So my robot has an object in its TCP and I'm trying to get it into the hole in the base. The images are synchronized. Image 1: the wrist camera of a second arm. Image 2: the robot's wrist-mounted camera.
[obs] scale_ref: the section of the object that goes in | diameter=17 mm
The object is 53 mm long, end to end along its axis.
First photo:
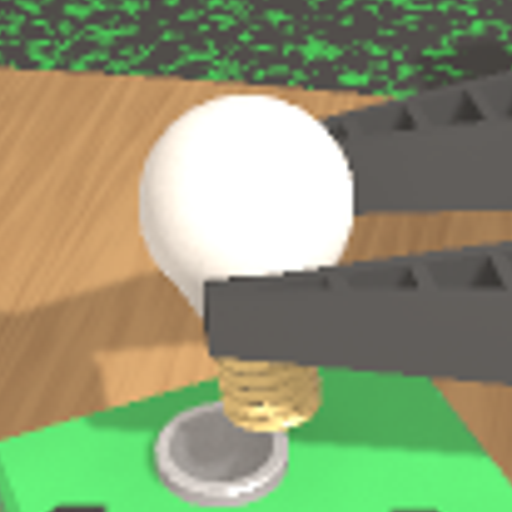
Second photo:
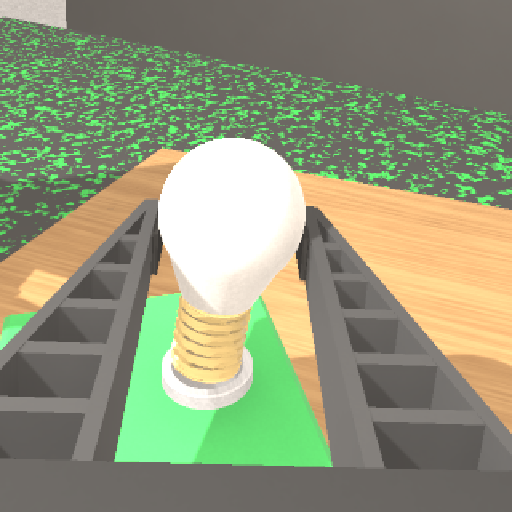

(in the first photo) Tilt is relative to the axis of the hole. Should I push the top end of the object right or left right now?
Right

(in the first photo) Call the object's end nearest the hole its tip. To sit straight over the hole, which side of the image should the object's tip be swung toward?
Left

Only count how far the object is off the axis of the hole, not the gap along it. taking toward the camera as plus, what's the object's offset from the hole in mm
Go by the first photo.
-0.9 mm

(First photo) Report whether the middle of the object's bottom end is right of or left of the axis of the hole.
right

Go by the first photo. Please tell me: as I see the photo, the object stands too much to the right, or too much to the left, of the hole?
Too much to the right

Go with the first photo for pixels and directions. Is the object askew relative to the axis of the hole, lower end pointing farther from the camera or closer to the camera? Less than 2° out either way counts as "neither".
closer
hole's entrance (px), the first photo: (221, 445)
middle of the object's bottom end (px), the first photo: (272, 404)
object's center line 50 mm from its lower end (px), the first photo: (235, 124)
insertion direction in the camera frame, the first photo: [0.03, 0.71, 0.70]
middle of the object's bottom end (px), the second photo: (205, 360)
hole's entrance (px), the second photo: (207, 362)
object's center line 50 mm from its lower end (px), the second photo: (242, 156)
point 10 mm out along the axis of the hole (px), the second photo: (208, 327)
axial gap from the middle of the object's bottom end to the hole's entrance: 7.6 mm
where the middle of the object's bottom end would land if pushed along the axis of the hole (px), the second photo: (204, 389)
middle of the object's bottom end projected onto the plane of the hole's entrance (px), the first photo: (273, 438)
